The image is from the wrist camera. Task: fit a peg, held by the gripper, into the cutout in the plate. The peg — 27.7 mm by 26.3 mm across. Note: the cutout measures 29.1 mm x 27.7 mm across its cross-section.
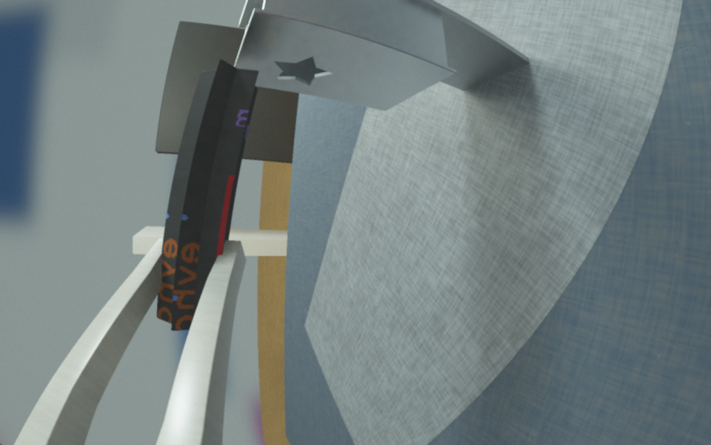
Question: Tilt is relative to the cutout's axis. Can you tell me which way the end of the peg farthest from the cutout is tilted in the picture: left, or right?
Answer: Left
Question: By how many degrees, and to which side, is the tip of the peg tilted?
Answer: 7° to the right
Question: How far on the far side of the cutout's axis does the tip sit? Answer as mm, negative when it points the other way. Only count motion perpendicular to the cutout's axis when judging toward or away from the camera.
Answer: -6
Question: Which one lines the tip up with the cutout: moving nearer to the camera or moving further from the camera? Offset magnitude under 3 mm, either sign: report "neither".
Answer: further
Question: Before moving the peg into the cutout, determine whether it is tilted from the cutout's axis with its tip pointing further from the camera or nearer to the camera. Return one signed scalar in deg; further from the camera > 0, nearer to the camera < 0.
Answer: 1
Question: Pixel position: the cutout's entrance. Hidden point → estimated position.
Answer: [300, 71]
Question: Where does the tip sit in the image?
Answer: [232, 75]
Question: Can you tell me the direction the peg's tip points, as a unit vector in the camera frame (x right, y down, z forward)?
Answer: [0.12, -0.99, 0.10]
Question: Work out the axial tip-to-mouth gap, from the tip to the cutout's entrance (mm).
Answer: 8 mm
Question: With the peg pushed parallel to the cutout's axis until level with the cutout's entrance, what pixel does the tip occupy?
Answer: [235, 60]
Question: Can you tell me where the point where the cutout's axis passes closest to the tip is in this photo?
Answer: [299, 85]
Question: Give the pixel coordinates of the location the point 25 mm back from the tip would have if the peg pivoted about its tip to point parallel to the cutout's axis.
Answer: [225, 128]
